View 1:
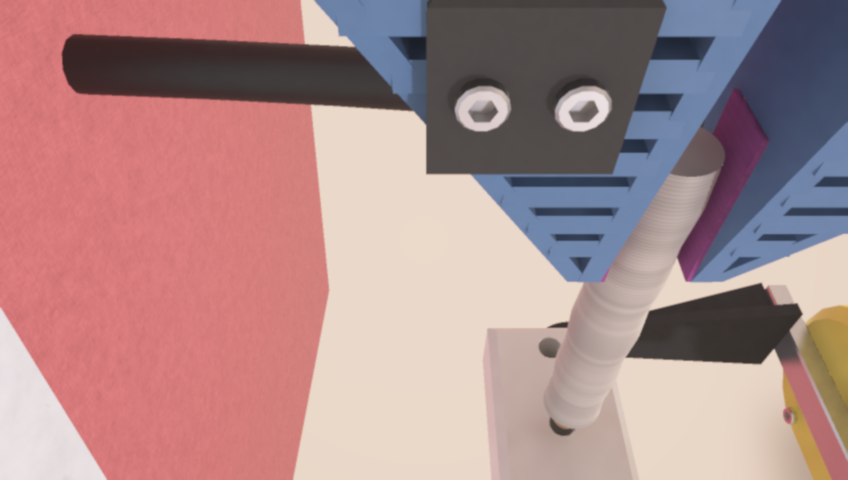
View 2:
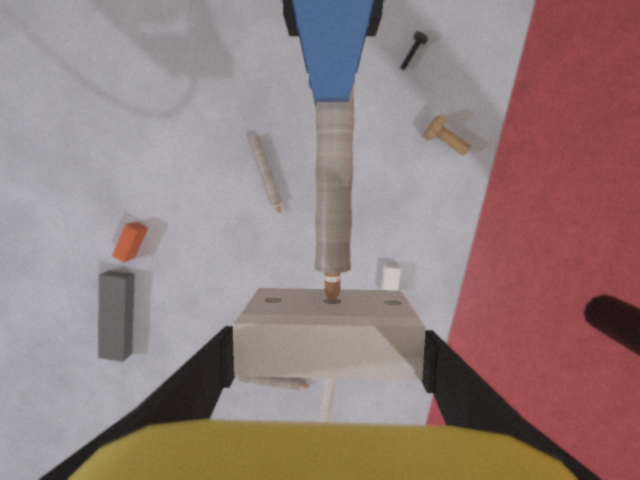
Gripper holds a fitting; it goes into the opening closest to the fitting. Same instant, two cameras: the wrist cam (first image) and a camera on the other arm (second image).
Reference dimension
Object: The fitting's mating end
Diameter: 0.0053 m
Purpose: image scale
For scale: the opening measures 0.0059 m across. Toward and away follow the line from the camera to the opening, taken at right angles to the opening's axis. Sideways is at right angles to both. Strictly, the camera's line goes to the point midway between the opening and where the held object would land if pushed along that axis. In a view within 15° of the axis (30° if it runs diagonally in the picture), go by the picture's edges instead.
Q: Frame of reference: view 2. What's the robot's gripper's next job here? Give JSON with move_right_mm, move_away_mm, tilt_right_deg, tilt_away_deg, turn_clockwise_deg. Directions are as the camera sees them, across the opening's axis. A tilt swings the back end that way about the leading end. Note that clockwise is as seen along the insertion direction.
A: {"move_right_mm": 0.2, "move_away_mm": 0.0, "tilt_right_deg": 0, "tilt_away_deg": 0, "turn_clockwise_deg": 0}
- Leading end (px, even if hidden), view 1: [562, 423]
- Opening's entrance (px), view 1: [562, 423]
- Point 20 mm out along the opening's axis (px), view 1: [579, 381]
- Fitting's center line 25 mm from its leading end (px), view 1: [584, 370]
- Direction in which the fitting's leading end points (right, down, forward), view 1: [0.00, 0.65, 0.76]
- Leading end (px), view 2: [332, 300]
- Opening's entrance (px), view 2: [332, 301]
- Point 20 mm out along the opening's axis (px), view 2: [333, 242]
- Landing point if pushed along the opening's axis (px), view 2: [332, 300]
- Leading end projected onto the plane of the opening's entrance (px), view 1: [562, 423]

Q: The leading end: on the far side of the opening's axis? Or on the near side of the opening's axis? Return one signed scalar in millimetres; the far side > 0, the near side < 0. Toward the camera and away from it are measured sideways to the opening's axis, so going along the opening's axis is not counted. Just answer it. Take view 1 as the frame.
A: -0.1
